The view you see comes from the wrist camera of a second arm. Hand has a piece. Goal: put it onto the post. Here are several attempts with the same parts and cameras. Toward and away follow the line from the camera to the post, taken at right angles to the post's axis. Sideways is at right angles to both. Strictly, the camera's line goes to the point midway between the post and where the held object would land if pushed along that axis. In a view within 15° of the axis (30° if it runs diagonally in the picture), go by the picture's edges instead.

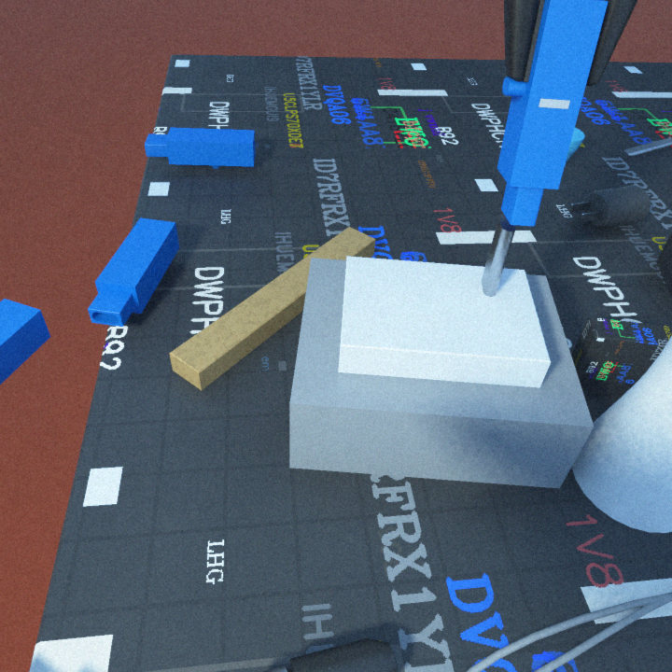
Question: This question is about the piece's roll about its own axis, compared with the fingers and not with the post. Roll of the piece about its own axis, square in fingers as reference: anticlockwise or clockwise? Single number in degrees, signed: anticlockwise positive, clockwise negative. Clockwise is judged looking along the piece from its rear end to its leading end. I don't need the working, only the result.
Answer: 0
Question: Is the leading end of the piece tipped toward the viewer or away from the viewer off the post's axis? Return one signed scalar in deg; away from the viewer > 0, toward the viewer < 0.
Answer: -10

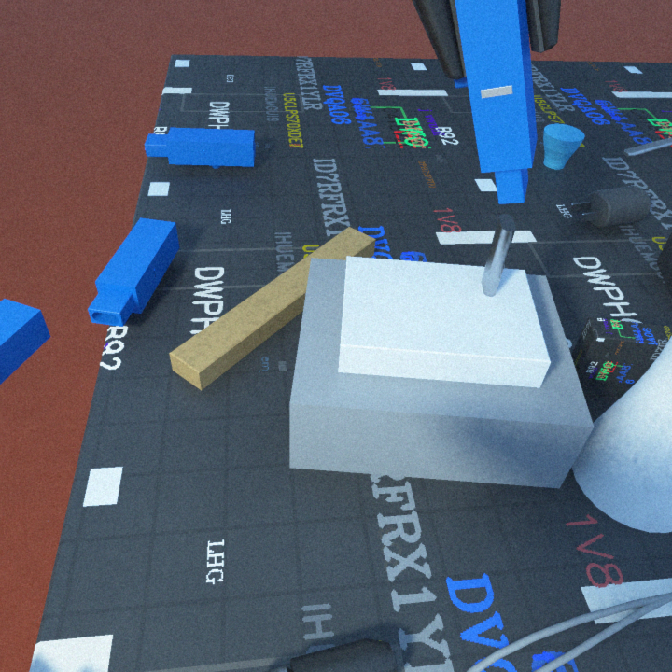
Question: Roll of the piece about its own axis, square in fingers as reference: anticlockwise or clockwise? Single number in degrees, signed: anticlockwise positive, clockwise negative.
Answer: -23

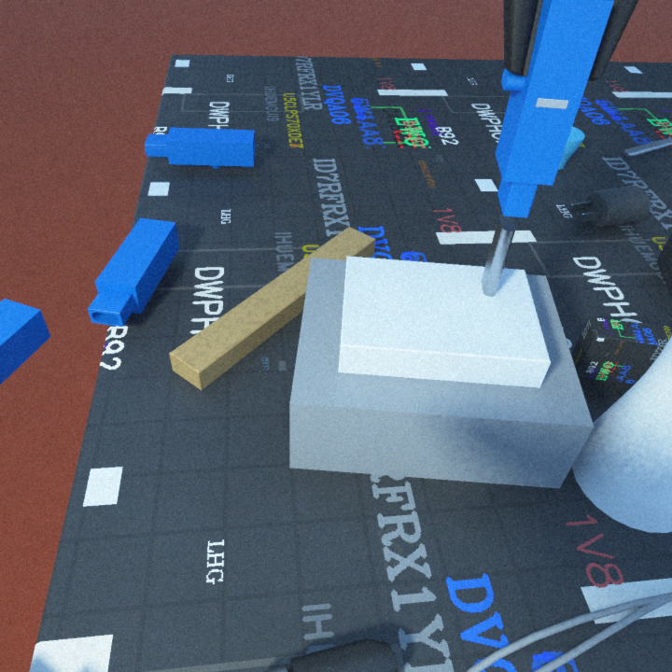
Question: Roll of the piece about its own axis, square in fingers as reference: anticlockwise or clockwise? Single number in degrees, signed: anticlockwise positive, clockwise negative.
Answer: 0
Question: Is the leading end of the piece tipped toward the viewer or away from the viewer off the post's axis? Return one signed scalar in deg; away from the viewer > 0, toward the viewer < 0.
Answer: 0

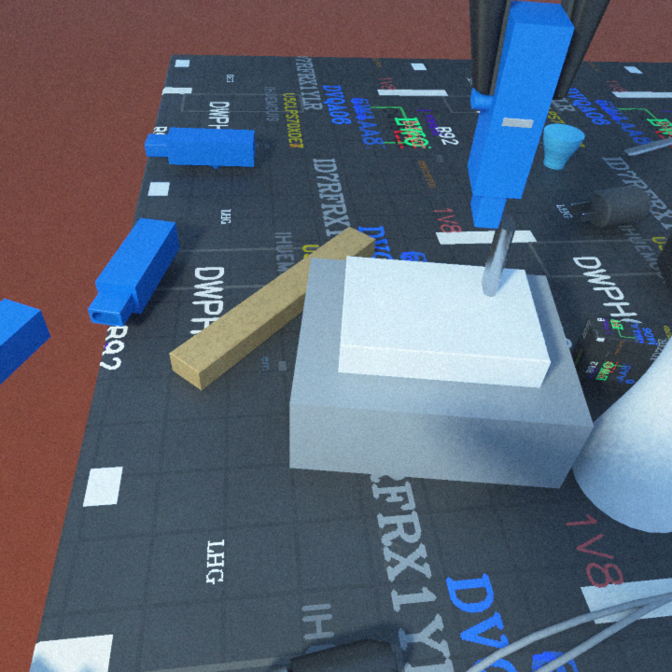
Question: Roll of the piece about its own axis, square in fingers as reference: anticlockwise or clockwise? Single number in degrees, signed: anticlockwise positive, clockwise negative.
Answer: 0
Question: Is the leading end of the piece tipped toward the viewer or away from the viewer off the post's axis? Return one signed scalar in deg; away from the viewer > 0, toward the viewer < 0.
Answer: 2

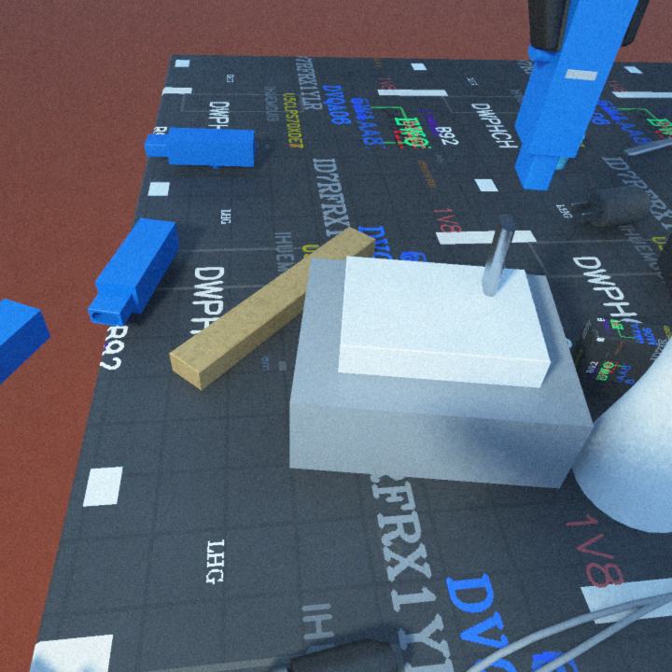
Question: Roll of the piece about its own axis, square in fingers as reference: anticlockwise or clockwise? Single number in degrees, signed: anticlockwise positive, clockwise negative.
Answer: -19
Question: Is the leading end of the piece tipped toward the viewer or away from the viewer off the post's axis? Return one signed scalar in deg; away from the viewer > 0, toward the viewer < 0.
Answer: 1

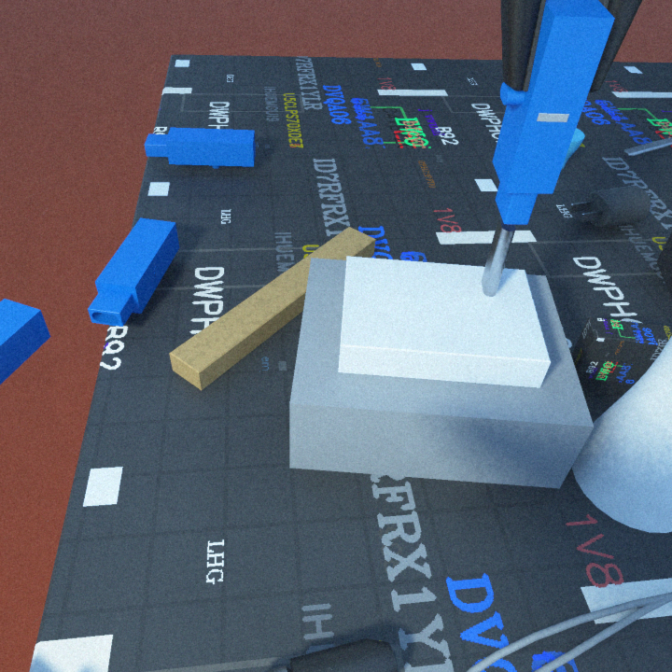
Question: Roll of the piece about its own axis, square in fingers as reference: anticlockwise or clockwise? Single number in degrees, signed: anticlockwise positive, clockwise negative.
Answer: 0
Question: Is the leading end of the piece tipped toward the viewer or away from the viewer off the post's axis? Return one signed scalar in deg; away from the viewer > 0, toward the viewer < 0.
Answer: 3

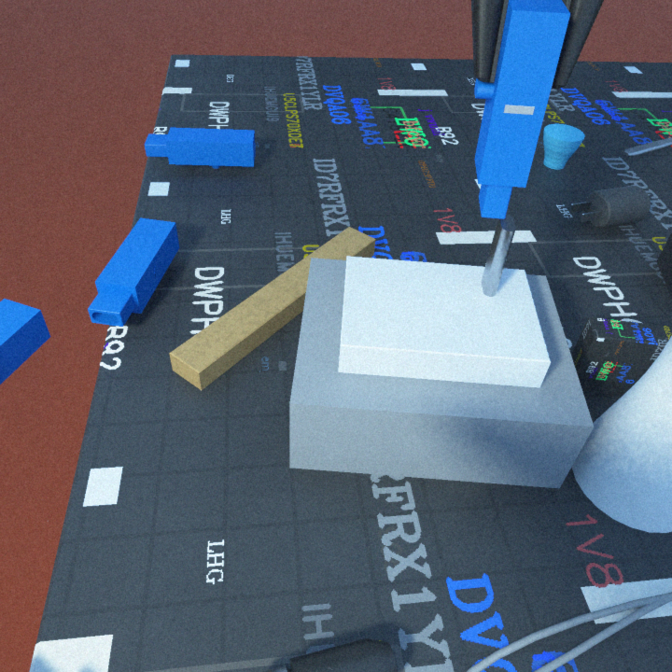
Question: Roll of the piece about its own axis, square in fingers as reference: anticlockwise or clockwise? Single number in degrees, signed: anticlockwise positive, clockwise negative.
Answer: 0
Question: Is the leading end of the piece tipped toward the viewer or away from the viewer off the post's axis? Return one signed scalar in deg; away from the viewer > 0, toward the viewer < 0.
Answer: -1

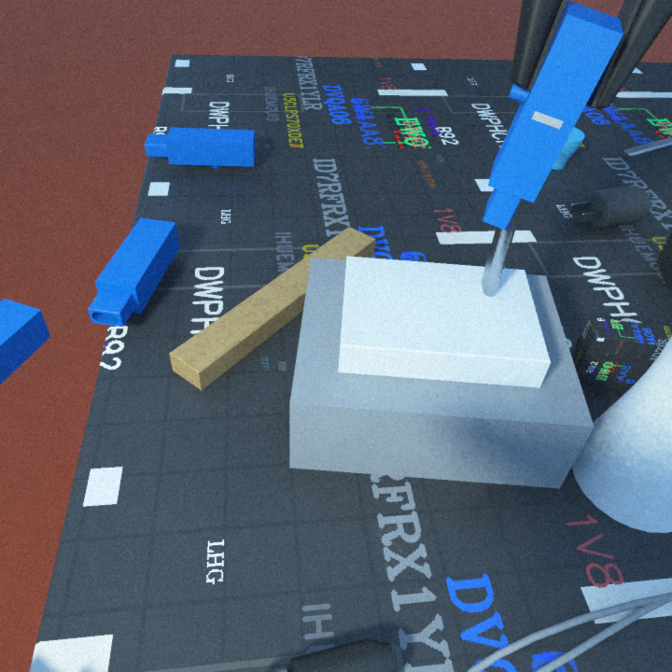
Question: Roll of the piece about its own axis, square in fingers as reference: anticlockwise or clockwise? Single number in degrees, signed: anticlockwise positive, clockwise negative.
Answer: -14
